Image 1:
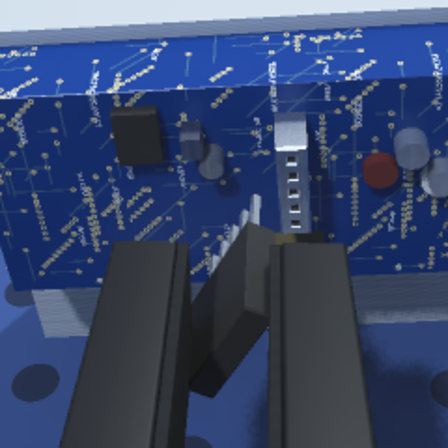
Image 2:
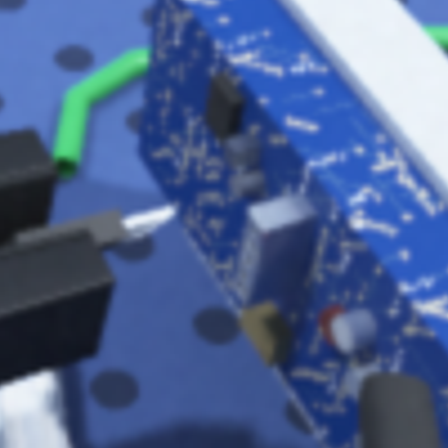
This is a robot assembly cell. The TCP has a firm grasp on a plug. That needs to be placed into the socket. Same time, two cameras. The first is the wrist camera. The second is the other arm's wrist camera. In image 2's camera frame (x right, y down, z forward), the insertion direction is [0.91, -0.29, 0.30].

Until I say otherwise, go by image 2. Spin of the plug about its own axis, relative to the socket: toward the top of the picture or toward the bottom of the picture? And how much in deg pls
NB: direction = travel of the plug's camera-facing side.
31° down

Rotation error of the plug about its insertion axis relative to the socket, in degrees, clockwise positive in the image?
+31

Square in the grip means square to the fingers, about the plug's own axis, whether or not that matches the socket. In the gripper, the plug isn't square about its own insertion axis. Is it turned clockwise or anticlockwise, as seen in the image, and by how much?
clockwise, 27°

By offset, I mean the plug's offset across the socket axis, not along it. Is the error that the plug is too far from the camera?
Yes

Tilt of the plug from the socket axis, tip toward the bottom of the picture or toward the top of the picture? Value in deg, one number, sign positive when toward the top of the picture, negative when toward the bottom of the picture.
-2

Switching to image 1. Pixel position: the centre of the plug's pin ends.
x=234, y=228

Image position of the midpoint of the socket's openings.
x=293, y=193

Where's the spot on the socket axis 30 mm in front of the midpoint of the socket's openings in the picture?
x=298, y=331

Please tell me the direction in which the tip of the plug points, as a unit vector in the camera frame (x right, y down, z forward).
[0.01, -0.60, 0.80]

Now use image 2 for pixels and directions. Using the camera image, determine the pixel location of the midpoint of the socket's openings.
x=247, y=260

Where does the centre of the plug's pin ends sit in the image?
x=155, y=223

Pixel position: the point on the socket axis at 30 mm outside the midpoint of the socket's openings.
x=76, y=313

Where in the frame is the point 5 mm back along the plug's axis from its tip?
x=127, y=230

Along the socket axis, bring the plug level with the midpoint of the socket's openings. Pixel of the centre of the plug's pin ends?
x=223, y=202

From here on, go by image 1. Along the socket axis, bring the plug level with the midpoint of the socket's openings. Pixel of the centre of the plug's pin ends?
x=236, y=176

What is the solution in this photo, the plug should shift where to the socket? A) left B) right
B

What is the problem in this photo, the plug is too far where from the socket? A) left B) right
A
